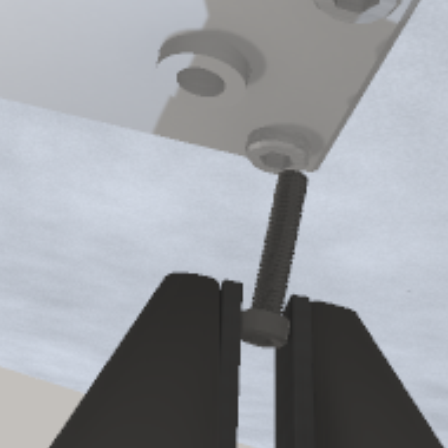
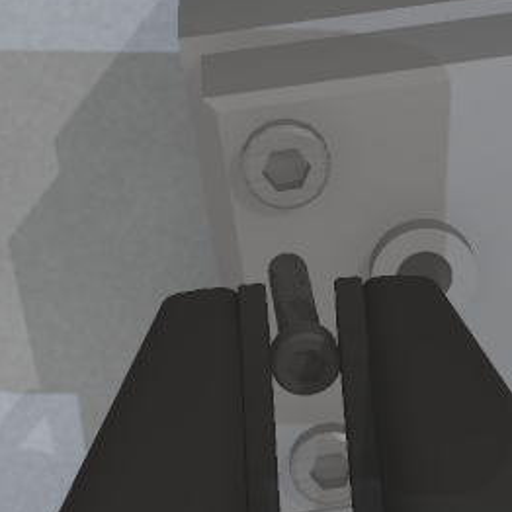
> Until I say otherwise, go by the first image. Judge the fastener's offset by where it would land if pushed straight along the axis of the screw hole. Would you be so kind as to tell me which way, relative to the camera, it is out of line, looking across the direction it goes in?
Away from the camera
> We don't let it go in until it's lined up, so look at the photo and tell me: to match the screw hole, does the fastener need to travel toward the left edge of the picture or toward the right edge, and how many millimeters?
Toward the left edge, 10.1 mm
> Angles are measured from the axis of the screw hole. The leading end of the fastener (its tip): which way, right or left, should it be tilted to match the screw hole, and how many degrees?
Left, 2°
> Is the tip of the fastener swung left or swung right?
It's swung right.
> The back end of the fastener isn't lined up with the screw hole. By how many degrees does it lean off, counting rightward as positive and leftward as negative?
-2°
